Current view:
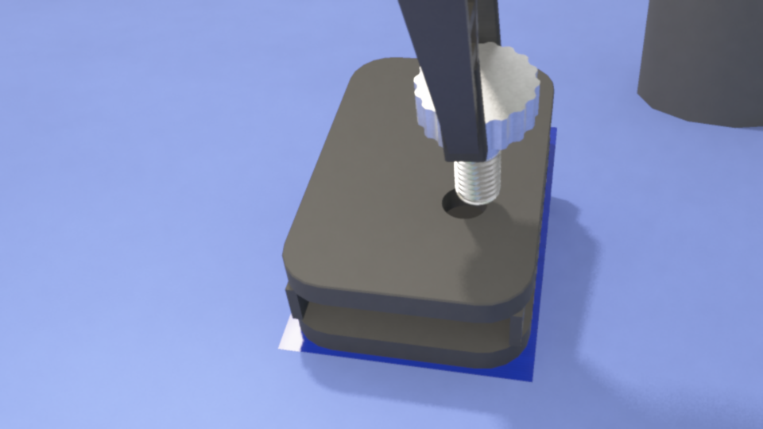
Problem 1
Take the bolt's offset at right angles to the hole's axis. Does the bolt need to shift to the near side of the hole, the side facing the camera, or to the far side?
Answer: far

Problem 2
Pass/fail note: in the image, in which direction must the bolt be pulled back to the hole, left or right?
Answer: Left

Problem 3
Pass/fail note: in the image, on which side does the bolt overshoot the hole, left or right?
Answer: Right

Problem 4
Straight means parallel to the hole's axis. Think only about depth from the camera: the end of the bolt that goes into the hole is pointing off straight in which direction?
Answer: Away from the camera
